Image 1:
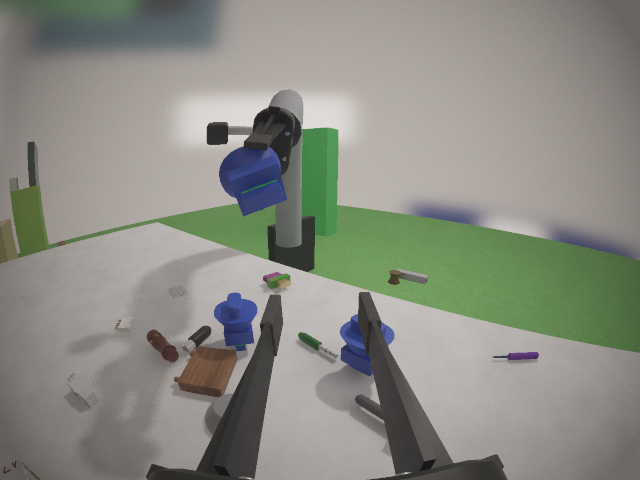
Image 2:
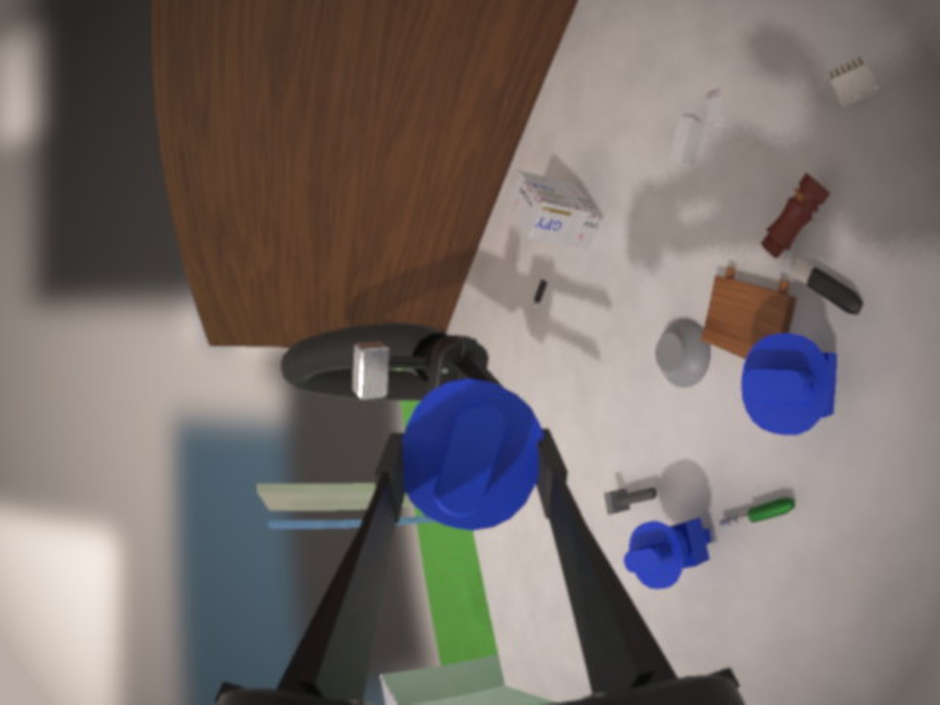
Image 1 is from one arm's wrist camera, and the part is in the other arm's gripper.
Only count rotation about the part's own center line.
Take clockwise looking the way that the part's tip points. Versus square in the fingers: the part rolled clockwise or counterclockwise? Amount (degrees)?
19° clockwise
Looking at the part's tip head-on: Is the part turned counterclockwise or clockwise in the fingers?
Counterclockwise
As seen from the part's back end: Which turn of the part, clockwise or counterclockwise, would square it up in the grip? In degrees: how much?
19° counterclockwise
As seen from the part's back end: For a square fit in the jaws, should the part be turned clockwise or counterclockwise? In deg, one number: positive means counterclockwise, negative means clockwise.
+19
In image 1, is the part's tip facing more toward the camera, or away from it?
Toward
